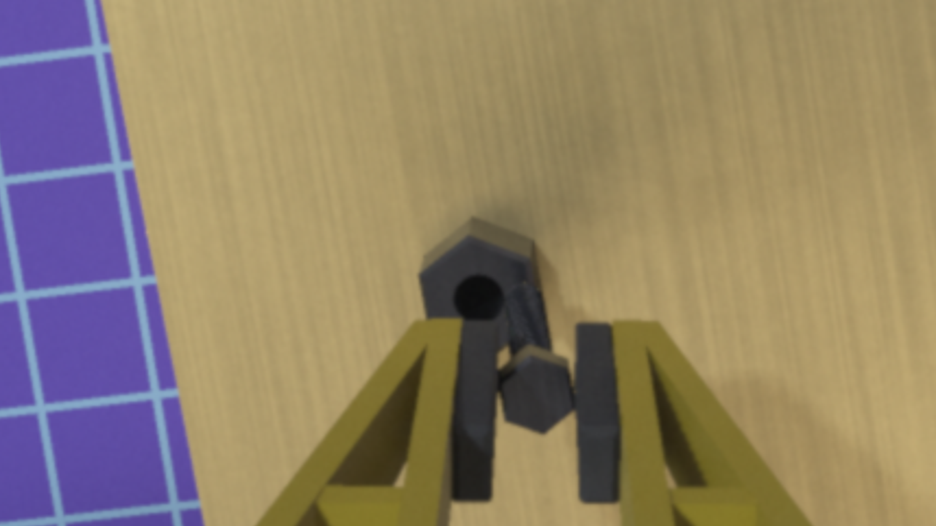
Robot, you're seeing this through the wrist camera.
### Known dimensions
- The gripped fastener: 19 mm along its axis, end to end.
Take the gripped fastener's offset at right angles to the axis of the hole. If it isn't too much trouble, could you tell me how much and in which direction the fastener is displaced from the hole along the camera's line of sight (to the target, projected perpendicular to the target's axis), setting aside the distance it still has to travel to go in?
2 mm toward the camera
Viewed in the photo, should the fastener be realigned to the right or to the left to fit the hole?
Left
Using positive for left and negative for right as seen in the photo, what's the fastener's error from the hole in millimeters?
-3 mm
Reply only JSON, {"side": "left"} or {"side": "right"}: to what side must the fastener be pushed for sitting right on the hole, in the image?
{"side": "left"}
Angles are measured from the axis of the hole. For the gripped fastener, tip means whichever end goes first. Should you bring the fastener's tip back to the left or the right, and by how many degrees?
The right, 5°
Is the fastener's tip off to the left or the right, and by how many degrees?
The left, 5°
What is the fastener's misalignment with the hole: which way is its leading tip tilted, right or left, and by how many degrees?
Left, 5 degrees
